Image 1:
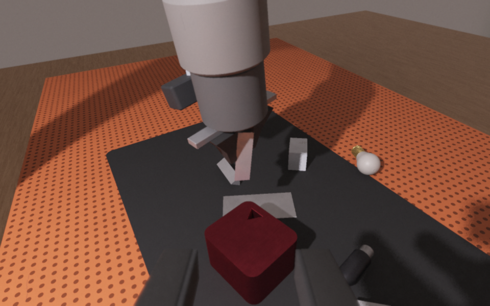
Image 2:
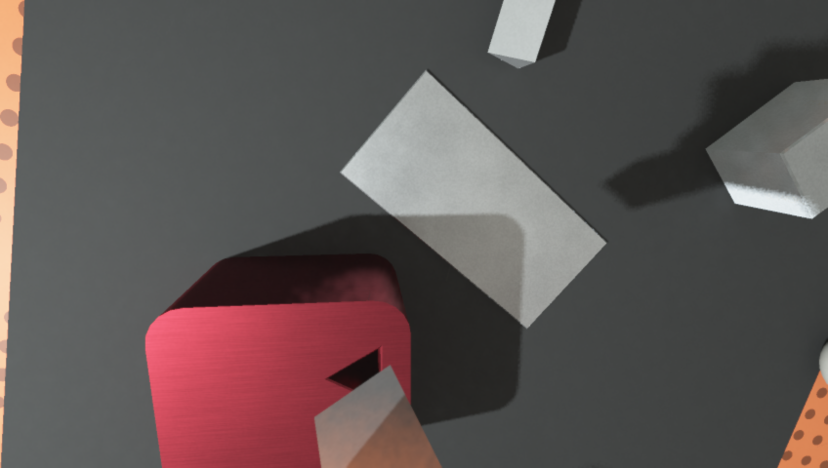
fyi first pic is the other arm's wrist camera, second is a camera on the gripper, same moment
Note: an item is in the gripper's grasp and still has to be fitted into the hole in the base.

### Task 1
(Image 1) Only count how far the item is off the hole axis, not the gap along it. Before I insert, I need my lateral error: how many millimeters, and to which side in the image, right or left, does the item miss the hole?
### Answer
11.1 mm, left
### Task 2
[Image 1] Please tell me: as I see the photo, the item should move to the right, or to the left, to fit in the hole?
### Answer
To the right
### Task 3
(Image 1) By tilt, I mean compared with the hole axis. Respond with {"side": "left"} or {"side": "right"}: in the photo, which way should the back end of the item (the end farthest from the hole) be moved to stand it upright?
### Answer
{"side": "left"}
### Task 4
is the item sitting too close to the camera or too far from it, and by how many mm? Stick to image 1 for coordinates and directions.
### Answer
too far from the camera, 13.5 mm
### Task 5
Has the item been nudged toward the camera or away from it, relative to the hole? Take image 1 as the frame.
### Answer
Away from it
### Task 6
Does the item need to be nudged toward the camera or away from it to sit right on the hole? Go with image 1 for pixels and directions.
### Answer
Toward it
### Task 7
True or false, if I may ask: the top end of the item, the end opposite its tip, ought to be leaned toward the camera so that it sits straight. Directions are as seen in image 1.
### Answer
True
